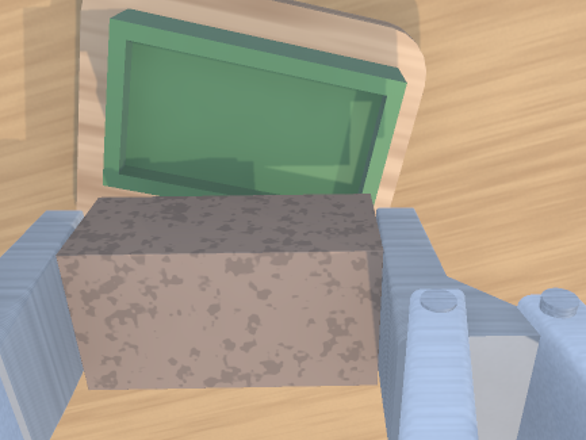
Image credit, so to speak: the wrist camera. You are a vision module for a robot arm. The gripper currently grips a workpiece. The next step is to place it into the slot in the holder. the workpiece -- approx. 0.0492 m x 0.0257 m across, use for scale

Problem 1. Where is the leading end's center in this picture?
[240, 258]
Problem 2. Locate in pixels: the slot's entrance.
[249, 136]
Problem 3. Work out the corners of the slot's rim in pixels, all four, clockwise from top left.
[125, 39], [387, 95], [355, 218], [118, 174]
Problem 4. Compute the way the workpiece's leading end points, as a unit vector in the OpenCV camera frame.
[-0.02, -0.51, 0.86]
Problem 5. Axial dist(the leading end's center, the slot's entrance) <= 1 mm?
No
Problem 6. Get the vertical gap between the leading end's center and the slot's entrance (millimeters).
16.6 mm
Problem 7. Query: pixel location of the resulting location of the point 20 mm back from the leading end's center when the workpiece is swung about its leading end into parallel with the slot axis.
[229, 314]
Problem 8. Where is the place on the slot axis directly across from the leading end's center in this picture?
[242, 163]
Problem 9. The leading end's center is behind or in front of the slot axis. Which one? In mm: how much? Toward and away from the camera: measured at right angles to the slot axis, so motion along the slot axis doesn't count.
Behind, 18.5 mm
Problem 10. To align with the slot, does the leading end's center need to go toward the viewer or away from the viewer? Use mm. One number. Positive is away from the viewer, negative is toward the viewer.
-18.5
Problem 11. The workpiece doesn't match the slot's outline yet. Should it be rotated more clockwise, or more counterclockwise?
It should be rotated more clockwise.
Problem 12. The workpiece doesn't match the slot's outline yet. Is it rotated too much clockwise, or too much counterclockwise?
It's rotated too much counterclockwise.
